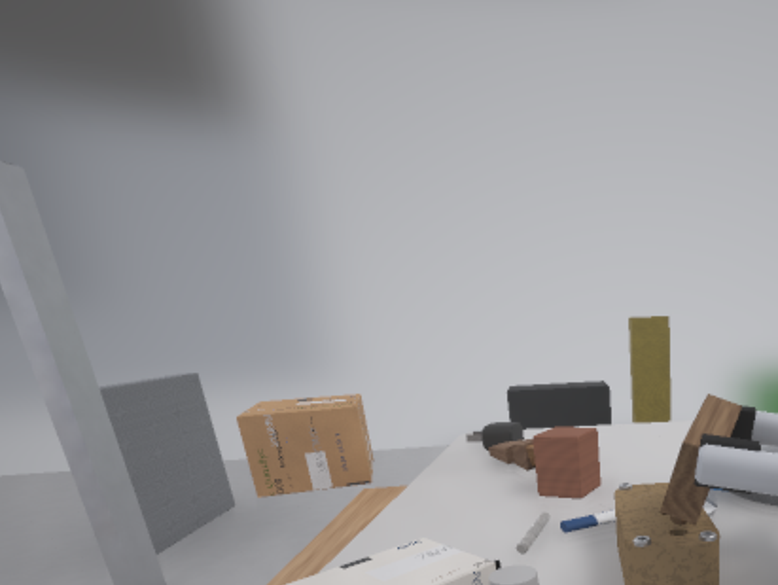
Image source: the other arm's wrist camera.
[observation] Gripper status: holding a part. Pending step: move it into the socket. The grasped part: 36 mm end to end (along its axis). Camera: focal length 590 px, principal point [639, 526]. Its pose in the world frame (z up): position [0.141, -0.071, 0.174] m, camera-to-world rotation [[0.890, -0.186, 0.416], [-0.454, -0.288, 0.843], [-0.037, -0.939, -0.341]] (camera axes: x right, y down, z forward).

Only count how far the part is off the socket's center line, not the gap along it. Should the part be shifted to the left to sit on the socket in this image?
Yes

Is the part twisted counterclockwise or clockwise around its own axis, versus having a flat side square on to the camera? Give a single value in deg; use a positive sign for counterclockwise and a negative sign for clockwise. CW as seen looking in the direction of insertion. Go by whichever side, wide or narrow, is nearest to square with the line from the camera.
-2

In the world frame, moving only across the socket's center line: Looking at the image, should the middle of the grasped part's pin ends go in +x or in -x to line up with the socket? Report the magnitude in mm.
6.5 mm -x

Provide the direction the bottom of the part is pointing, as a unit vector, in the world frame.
[-0.08, 0.42, -0.90]

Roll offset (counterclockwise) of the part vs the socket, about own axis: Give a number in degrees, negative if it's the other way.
-22

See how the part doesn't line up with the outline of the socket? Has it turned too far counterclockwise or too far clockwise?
clockwise

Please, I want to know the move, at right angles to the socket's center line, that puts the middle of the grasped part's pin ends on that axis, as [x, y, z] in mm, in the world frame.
[-6.5, -2.0, 0.0]

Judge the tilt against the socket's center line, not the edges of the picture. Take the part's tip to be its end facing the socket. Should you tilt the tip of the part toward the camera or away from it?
toward

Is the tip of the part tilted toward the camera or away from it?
away

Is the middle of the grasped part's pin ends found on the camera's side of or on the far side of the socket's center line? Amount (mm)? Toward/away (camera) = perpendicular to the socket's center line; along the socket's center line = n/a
5.0 mm to the far side

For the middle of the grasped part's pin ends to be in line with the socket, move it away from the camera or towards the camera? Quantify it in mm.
5.0 mm towards

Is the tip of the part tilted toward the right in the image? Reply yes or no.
no

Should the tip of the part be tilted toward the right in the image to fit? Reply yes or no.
yes

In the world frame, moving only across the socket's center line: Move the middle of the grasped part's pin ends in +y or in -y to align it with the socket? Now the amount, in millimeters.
2.0 mm -y
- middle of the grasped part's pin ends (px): [685, 503]
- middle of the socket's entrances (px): [673, 521]
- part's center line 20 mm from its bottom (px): [700, 460]
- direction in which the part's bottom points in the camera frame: [-0.23, 0.74, 0.63]
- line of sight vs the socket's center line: 70 degrees
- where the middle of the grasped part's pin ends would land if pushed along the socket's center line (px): [685, 517]
